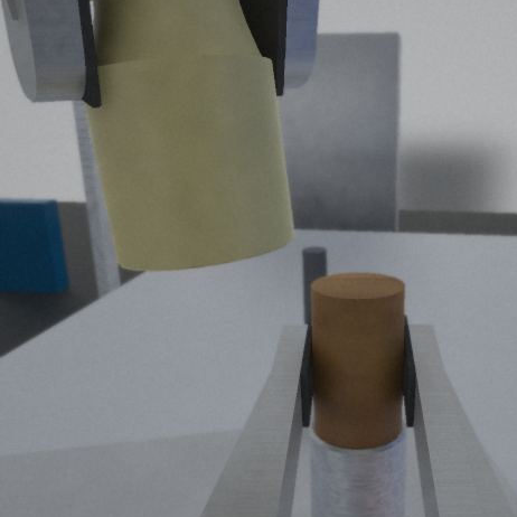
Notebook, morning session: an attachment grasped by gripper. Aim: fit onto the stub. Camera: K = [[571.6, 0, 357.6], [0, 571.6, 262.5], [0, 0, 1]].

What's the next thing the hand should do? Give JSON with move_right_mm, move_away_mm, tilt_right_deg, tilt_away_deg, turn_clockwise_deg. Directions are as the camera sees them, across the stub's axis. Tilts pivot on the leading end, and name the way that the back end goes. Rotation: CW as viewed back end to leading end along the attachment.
{"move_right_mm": 22.0, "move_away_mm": 22.2, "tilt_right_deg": 6, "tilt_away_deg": -1, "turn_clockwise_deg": 0}
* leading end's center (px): (209, 248)
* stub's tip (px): (358, 284)
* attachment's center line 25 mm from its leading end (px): (175, 45)
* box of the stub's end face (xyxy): [311, 272, 405, 298]
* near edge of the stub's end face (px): (363, 298)
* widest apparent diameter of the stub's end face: 94 px
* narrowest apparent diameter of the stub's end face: 27 px
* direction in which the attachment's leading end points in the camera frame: [0.10, 0.97, 0.24]
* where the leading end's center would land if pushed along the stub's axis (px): (215, 336)
